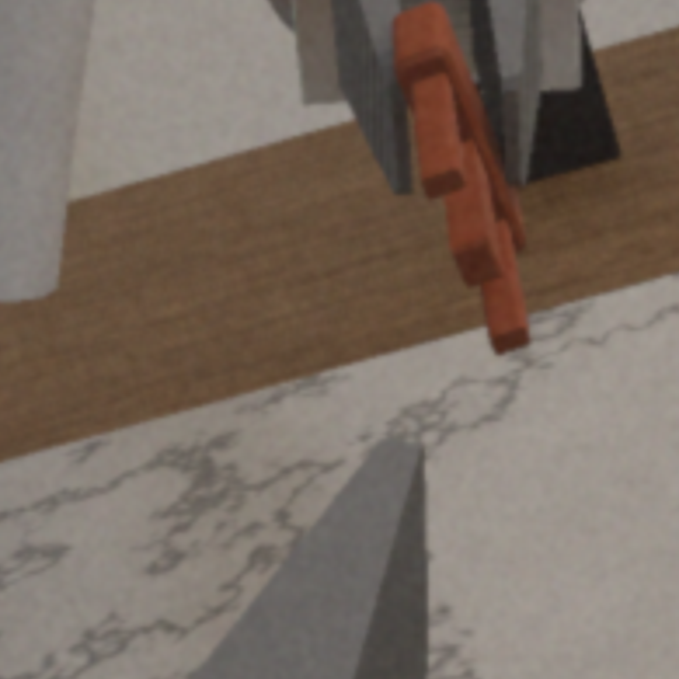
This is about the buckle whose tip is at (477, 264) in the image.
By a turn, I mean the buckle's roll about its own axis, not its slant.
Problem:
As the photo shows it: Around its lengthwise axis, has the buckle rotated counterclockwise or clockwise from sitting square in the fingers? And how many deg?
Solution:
Counterclockwise, 17 deg
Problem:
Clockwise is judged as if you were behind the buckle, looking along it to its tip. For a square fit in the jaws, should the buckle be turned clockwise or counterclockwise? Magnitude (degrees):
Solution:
Counterclockwise, 17 deg
